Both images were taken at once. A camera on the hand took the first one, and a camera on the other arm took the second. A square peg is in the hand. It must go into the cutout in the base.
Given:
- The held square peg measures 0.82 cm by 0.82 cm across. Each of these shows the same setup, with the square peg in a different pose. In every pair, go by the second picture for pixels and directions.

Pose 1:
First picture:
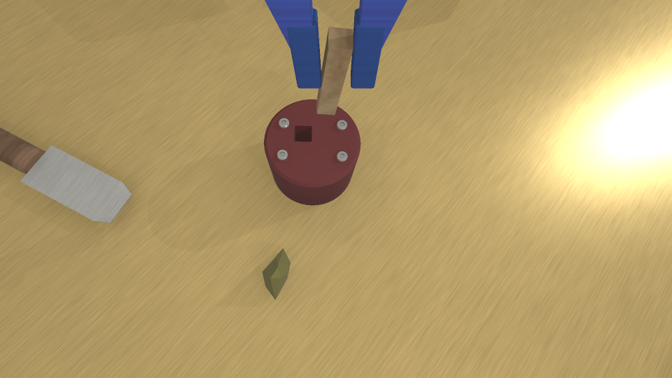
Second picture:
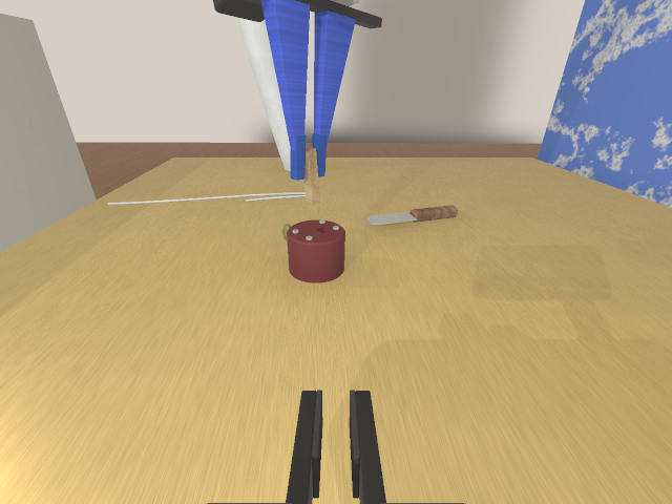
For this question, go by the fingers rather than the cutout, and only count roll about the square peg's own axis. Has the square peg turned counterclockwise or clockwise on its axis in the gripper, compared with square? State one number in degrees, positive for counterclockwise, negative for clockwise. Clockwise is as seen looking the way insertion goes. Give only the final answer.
0

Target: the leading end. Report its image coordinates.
[313, 202]

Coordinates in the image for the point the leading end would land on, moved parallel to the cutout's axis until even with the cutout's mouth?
[313, 233]

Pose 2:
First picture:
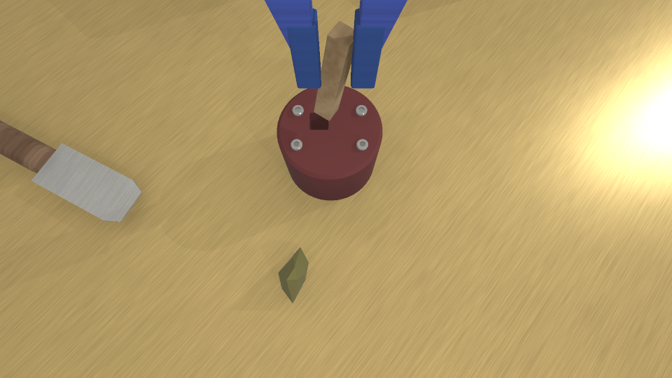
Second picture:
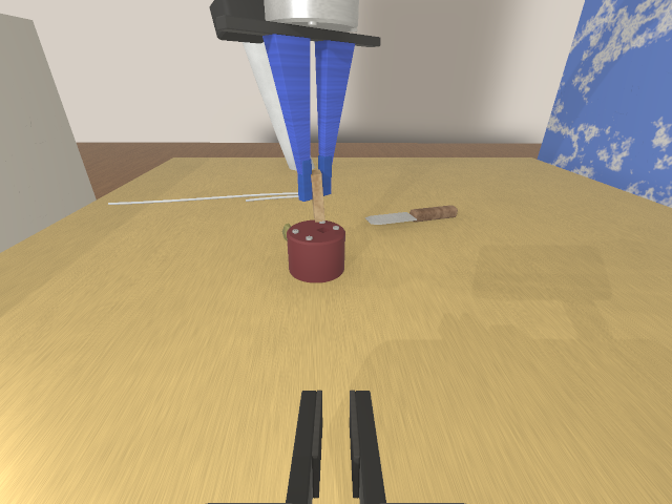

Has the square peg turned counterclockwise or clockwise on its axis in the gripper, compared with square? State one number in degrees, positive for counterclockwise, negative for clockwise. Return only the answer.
-30

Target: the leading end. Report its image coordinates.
[319, 219]

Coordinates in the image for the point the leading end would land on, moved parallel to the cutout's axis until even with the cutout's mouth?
[319, 231]
